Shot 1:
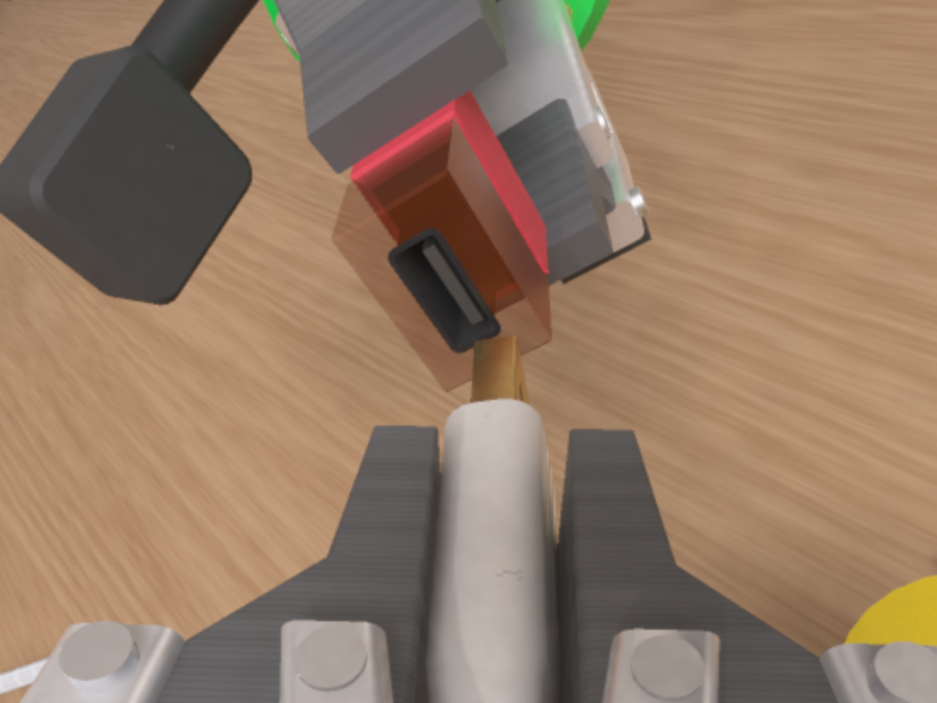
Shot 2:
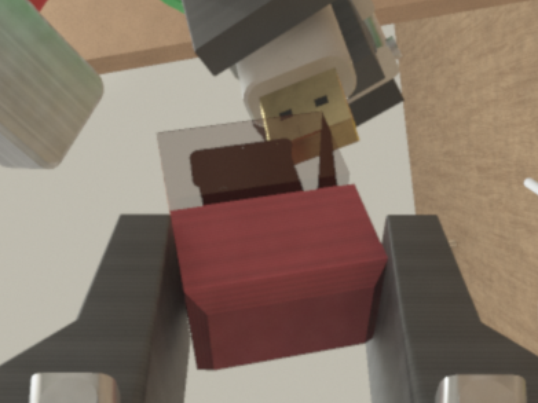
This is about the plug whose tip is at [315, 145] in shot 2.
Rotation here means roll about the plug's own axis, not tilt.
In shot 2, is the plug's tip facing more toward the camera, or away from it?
toward
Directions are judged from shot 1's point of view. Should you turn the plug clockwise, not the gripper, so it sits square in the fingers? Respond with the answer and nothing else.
yes
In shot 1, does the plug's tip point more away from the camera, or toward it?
away
